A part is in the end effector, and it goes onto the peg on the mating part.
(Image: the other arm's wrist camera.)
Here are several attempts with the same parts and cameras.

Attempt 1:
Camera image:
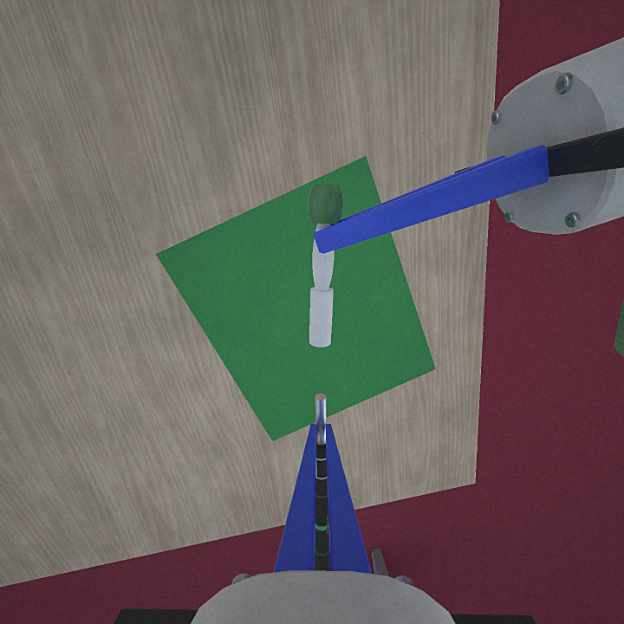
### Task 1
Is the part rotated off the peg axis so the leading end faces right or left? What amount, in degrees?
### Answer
left, 3 degrees

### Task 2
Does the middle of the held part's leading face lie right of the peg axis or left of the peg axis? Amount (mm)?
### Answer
left, 0.1 mm
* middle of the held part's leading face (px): (319, 342)
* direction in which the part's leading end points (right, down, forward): [-0.03, 0.95, 0.31]

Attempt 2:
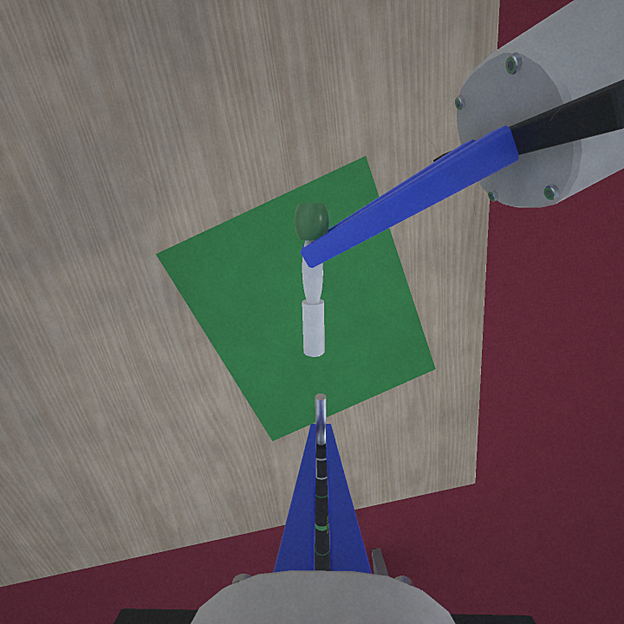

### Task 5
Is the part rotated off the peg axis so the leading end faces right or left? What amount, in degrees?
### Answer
0 degrees

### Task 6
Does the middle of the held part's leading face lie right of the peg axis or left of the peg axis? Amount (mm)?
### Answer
left, 2.8 mm
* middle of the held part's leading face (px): (314, 352)
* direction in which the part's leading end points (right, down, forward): [0.02, 0.94, 0.34]

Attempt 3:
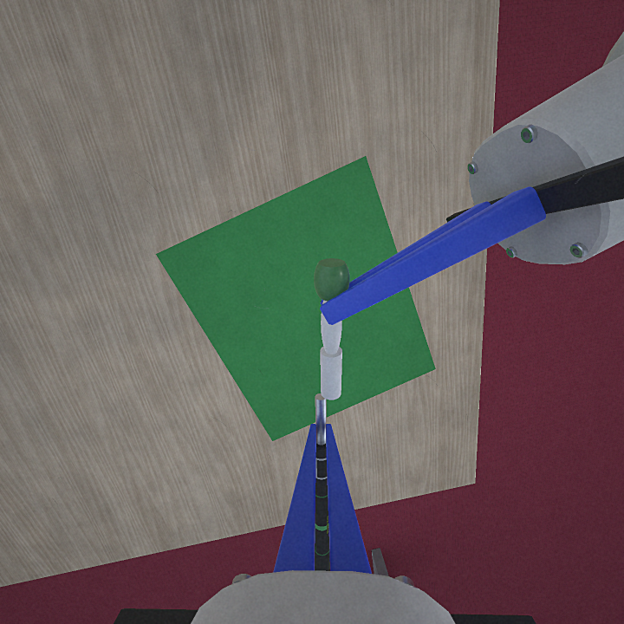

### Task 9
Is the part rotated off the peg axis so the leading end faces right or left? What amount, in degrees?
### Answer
0 degrees

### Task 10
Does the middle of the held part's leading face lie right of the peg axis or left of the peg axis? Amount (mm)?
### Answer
right, 5.0 mm
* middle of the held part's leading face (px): (331, 393)
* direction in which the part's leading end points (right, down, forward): [0.03, 0.88, 0.47]

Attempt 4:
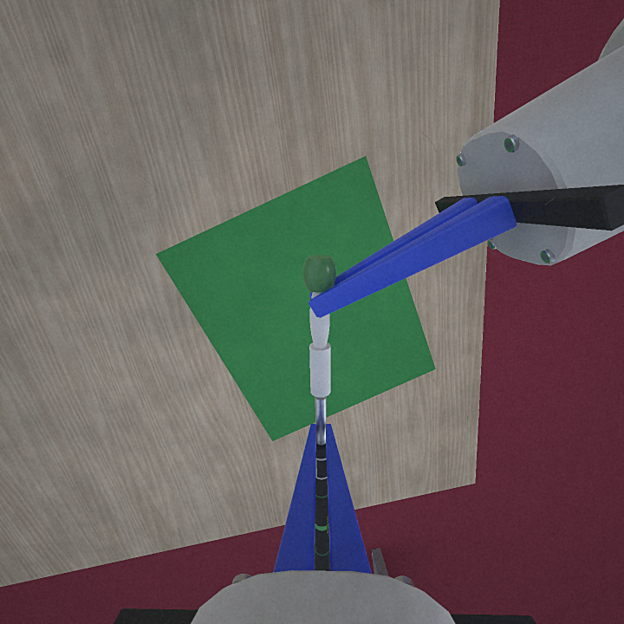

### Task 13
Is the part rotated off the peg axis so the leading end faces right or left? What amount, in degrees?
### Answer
0 degrees

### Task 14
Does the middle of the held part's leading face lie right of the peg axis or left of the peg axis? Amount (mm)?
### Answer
0.0 mm
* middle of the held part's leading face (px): (320, 391)
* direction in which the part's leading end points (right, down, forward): [0.02, 0.94, 0.34]
